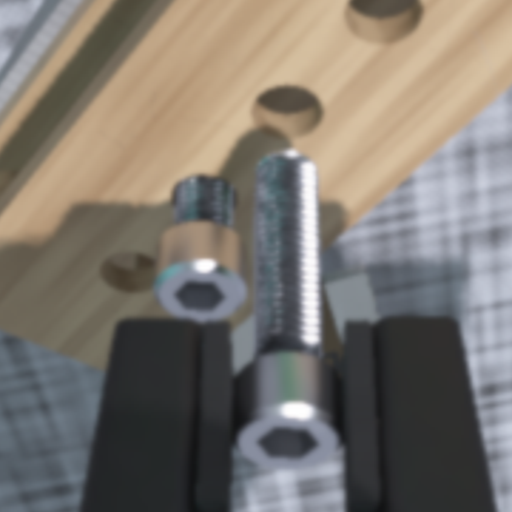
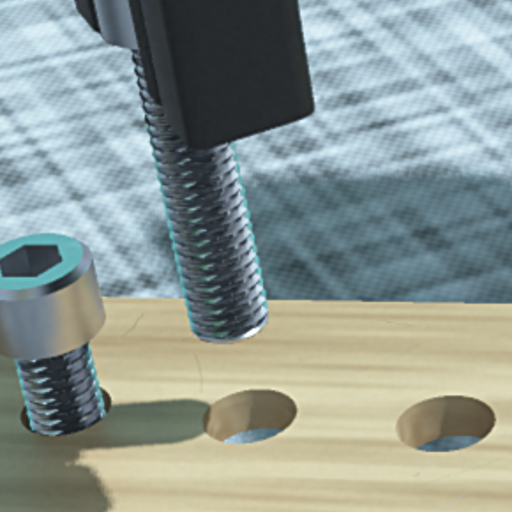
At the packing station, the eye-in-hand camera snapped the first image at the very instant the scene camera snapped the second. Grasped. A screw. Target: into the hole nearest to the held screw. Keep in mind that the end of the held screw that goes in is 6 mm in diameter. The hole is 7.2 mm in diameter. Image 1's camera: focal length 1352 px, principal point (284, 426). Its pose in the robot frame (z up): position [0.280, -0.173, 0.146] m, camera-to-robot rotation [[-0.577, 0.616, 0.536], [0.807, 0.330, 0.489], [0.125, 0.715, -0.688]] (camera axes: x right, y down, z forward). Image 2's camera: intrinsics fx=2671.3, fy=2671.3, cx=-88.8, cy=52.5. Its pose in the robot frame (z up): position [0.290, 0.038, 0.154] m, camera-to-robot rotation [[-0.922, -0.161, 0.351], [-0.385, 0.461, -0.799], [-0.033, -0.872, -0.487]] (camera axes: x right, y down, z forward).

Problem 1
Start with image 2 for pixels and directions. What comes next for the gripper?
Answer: It's lined up and straight, so slide it straight in.
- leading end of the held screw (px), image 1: (286, 171)
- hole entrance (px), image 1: (287, 112)
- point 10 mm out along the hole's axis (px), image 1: (287, 186)
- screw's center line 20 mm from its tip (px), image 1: (287, 338)
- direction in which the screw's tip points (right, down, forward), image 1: [0.00, -0.83, 0.56]
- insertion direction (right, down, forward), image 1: [0.00, -0.83, 0.56]
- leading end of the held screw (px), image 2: (230, 323)
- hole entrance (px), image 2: (249, 416)
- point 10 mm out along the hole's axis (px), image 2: (225, 302)
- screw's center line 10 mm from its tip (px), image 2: (205, 206)
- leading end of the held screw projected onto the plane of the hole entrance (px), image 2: (249, 415)
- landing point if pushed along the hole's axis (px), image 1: (286, 112)
